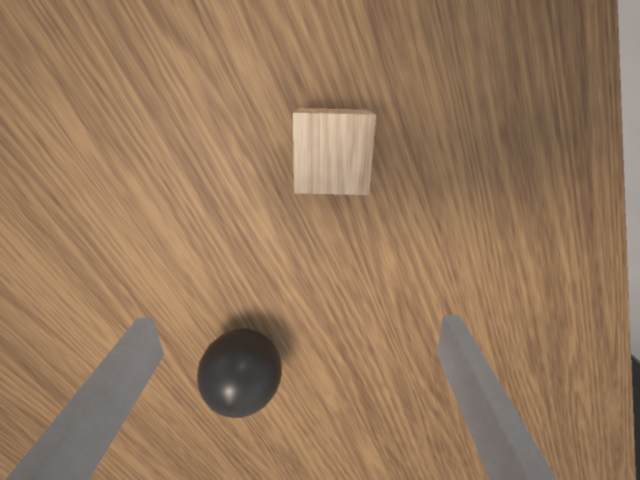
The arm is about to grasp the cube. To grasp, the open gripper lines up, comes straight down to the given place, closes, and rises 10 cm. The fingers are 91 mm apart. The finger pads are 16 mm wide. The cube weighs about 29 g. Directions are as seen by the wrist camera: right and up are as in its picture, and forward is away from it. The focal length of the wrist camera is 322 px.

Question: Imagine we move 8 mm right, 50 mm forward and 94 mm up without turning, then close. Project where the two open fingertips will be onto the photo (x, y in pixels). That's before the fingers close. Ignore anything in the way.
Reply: [228, 111] and [416, 107]

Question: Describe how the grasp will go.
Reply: It's held firmly, and lifts cleanly.

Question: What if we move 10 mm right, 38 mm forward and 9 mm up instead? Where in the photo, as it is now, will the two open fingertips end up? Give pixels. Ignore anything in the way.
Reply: [225, 288] and [430, 286]

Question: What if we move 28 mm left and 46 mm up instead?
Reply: [75, 197] and [351, 192]

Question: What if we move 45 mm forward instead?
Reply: [207, 306] and [402, 304]
